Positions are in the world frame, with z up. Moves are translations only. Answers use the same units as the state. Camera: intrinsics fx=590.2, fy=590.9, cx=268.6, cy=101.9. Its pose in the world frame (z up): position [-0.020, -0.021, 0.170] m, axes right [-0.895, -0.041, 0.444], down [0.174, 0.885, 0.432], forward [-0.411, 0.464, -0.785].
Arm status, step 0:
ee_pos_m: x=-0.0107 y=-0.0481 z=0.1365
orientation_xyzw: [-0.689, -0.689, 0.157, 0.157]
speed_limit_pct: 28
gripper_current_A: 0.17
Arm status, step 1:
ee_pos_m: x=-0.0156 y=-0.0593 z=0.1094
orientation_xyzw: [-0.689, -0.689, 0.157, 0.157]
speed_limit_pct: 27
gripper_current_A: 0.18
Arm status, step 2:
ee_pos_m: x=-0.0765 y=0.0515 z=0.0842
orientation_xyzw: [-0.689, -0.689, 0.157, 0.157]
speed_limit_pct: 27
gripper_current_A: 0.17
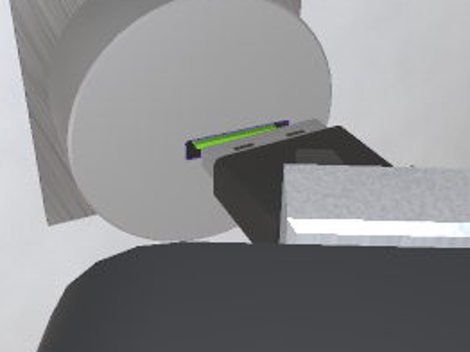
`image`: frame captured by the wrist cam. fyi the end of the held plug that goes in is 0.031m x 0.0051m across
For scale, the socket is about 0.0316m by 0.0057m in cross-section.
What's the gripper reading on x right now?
-0.0765
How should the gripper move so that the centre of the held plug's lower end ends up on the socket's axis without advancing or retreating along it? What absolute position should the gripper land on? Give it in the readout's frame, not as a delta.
x=-0.0823 y=0.0667 z=0.0842
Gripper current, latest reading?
0.17 A
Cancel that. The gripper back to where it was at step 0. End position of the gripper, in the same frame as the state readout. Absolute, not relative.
x=-0.0107 y=-0.0481 z=0.1365
